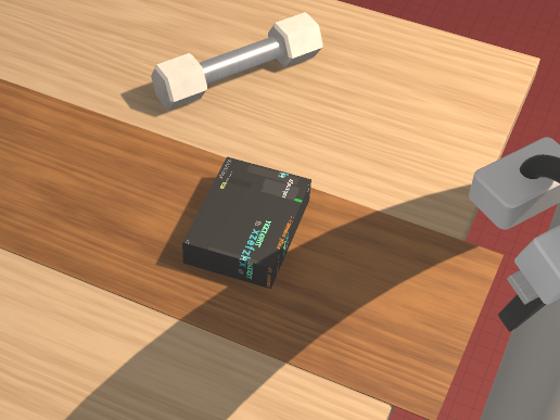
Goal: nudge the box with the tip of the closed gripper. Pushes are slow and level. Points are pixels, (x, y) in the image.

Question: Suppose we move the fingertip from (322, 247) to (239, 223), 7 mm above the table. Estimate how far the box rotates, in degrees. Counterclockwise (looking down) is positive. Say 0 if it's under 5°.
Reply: 0
